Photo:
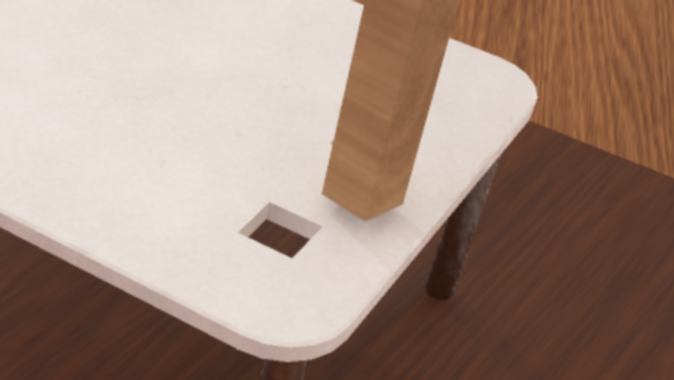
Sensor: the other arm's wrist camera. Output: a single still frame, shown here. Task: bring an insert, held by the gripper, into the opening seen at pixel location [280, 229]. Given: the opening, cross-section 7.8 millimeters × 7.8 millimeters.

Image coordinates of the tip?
(362, 199)

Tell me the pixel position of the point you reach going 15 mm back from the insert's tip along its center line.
(389, 90)

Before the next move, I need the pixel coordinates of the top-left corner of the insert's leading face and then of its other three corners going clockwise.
(321, 194), (359, 178), (402, 204), (364, 221)

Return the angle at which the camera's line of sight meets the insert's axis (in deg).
60.5

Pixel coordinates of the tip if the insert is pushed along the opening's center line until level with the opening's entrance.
(360, 206)

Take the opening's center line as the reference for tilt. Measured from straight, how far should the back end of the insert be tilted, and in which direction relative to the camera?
6.8°, toward the camera

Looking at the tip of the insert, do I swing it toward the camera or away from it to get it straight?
Away

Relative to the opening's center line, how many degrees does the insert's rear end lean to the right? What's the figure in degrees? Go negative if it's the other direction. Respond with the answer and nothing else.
0.6

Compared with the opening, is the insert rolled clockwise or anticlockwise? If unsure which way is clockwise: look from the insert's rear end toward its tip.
clockwise

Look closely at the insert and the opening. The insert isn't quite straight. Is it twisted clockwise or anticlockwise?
clockwise

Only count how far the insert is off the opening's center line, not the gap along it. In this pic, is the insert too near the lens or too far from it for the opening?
Too far

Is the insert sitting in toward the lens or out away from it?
out

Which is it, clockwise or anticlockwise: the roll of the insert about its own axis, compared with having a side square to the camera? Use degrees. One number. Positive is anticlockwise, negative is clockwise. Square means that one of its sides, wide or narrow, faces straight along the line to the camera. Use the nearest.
-34.1
